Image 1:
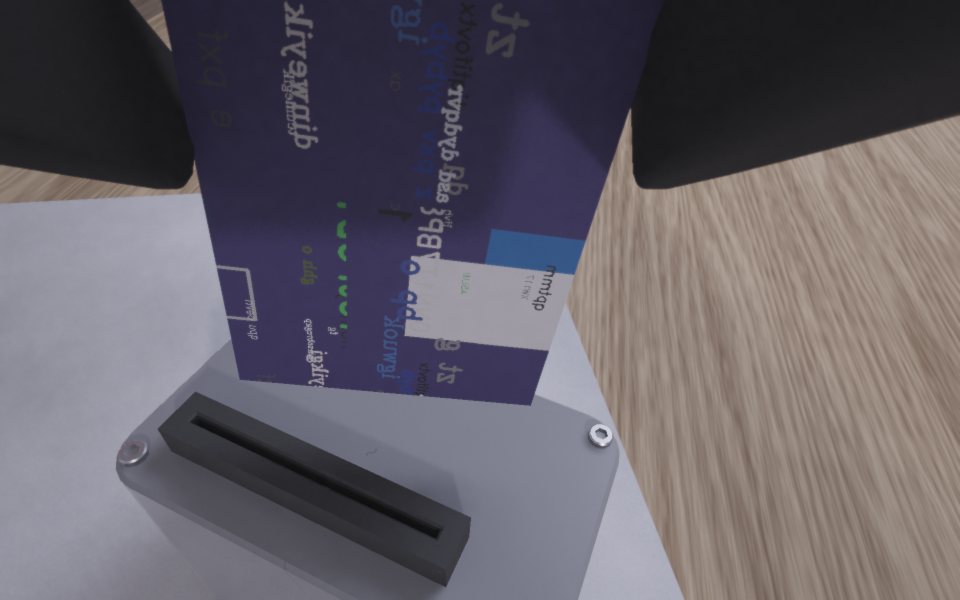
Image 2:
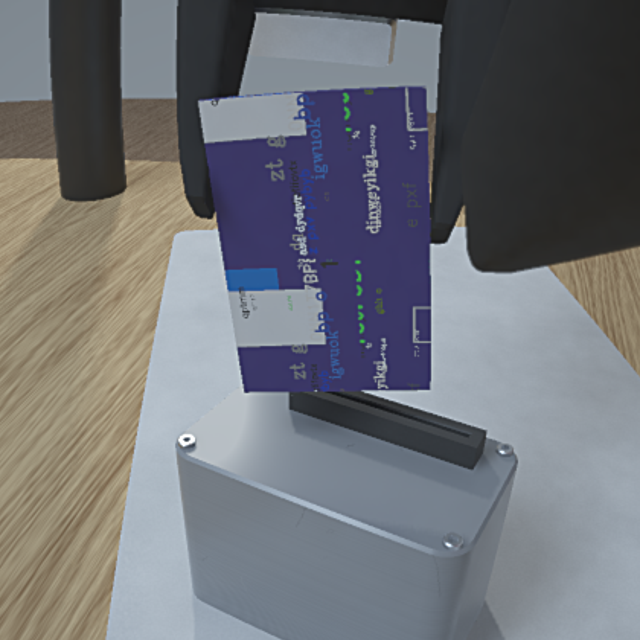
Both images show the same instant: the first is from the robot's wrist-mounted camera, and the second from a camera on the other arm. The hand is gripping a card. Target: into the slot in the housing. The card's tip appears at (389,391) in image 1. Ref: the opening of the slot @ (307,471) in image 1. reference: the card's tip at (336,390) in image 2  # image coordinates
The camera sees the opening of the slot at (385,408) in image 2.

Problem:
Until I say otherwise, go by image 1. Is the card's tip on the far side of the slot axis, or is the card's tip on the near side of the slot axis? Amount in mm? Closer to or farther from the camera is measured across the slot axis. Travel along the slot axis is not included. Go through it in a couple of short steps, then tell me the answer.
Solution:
Image 1: tip at (389,391), slot at (307,471)
Image 2: tip at (336,390), slot at (385,408)
Let g be the gap along the axis, d the offset away from image 1's camera, and s the offset to the right in image 1
s ≈ 17.3 mm
In image 1 it looks 8.1 mm out along the axis: 0.52 g + 0.85 d - 0.12 s = 8.1
In image 2 it looks 3.8 mm out along the axis: 0.83 g - 0.52 d - 0.2 s = 3.8
Solving: g = 11.7 mm, d = 4.8 mm
Answer: far side, 4.8 mm
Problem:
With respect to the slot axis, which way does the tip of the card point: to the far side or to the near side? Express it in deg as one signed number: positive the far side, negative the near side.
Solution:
-1
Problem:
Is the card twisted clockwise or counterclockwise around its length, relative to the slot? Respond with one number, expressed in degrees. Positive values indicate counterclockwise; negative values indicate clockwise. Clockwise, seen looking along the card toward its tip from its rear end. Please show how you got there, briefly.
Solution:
Across its tip, its midline runs from (248,379) to (523,403)
Matched to the slot, that would run from (276,339) to (514,449)
So it's rolled about 24° counterclockwise
Answer: 24
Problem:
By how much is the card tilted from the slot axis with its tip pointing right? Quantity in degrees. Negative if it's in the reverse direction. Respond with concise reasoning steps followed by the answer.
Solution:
Tip at (389,391)
50 mm back along its center line: (405,151)
If it were straight, that would be at (365,156)
The difference has a component of 40.8 px right
At about 7.8 px/mm, that's 40.8 / 7.8 = 5.2 mm
Its rear end leans asin(5.2 / 50) = 6° that way, so its tip points left
Answer: -6
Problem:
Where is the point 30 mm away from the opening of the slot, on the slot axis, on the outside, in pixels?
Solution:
(275,372)
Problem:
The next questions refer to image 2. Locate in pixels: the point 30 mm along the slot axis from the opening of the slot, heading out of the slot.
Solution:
(392,321)
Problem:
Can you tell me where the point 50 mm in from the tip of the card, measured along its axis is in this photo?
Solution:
(323,229)
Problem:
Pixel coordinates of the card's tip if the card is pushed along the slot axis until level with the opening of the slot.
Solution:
(335,424)
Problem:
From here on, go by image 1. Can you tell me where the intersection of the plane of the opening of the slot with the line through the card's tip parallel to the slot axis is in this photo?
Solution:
(393,426)
